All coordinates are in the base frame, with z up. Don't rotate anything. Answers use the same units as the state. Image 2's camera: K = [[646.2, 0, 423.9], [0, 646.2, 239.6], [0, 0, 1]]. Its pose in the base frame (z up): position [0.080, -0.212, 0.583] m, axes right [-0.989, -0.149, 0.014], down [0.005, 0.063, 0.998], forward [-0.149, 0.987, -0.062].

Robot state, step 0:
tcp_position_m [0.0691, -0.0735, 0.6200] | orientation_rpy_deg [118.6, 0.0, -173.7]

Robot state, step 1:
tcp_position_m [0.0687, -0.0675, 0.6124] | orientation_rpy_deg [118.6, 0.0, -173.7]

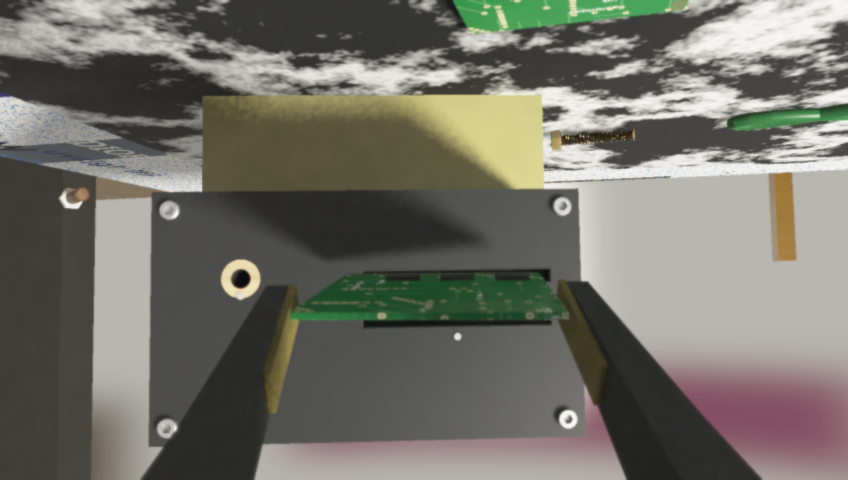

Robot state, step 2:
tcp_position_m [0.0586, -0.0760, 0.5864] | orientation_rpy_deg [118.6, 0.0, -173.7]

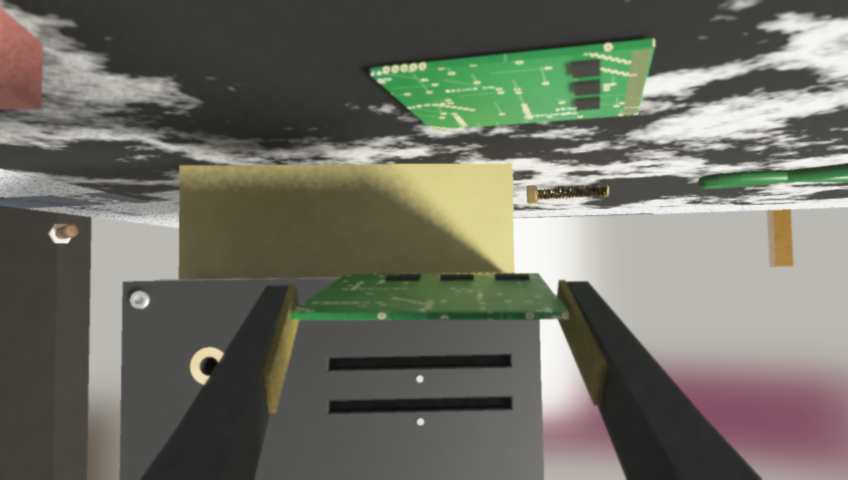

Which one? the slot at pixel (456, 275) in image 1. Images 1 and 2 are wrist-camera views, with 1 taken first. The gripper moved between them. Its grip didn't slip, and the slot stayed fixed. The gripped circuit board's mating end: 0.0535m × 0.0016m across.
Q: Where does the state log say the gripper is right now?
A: [0.0586, -0.0760, 0.5864]
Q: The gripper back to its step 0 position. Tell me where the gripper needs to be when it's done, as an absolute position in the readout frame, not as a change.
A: [0.0691, -0.0735, 0.6200]
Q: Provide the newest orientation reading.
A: [118.6, 0.0, -173.7]
